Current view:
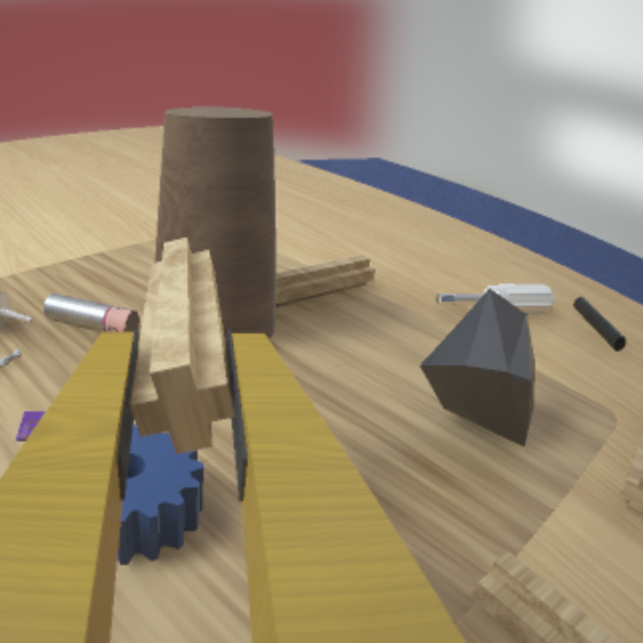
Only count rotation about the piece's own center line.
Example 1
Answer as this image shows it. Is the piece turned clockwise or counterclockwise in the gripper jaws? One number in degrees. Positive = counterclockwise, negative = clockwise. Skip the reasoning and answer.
15
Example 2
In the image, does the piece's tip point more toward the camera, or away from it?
Away
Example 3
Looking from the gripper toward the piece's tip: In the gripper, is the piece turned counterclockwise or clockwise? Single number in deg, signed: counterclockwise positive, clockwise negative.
15
